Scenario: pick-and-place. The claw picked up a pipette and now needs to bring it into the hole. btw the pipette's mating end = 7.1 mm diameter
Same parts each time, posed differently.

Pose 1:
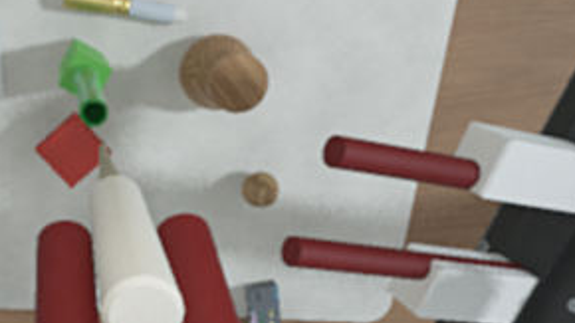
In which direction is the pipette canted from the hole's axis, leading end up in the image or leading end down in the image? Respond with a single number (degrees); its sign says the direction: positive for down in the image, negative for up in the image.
0.0
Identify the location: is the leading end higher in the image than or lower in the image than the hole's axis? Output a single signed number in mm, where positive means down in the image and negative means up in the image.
0.0
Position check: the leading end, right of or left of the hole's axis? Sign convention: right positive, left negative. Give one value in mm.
0.0

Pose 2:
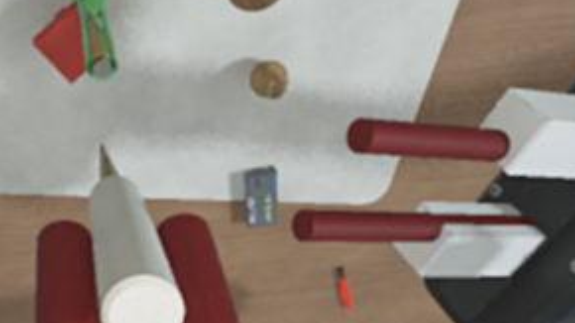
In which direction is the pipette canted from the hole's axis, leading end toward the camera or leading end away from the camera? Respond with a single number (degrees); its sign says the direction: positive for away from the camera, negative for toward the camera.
16.1
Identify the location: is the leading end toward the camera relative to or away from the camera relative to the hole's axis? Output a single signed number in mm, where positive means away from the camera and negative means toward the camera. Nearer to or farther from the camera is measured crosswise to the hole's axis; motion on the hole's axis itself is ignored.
6.2
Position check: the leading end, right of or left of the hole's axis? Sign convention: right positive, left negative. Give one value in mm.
-3.4

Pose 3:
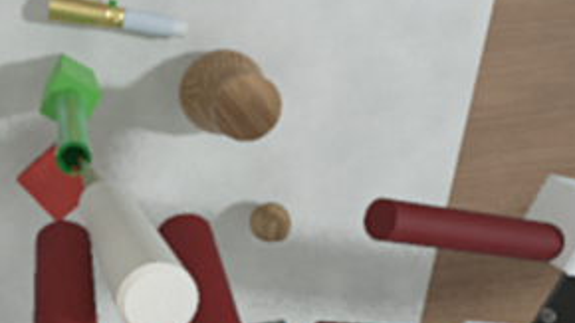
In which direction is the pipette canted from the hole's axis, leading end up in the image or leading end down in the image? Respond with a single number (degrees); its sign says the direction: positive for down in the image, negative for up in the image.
2.9
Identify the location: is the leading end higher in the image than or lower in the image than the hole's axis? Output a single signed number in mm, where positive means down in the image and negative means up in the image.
-0.9
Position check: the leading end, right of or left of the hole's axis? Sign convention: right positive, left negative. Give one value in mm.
2.0

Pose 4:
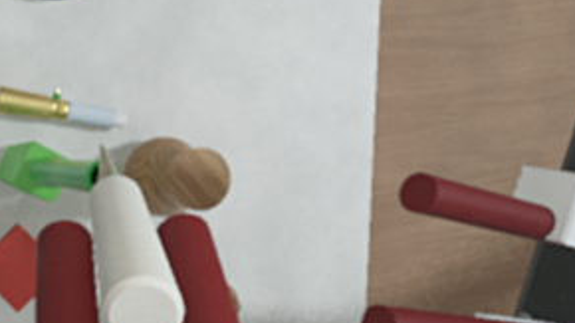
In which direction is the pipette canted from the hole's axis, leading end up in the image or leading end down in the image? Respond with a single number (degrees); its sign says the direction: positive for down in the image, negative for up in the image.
-14.1
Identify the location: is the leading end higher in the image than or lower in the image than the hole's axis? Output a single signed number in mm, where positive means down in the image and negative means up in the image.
-9.6
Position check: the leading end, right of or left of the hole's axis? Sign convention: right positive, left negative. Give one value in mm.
-1.6

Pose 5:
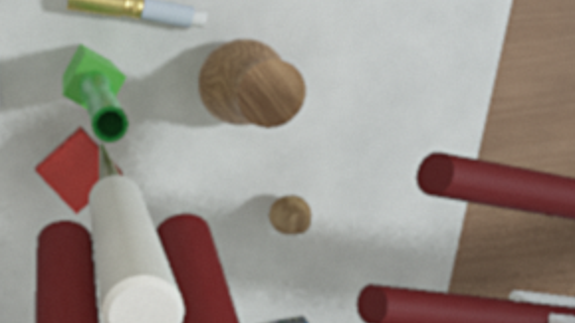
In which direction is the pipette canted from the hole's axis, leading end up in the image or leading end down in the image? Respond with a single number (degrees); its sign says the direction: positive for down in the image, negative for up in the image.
-1.6
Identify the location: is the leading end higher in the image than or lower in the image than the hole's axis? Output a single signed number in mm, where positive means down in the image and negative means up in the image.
6.1
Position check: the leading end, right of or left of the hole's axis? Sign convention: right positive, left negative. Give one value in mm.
-2.5
